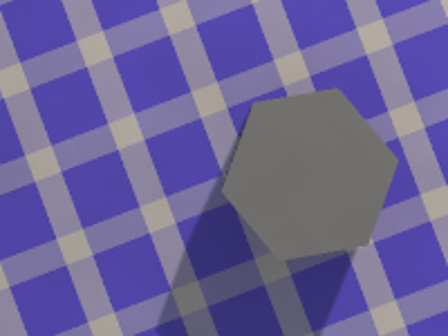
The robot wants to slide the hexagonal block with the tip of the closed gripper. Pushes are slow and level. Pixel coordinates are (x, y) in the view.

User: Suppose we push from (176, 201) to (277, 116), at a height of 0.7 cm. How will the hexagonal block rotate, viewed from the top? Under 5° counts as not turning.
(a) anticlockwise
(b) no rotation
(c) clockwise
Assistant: c
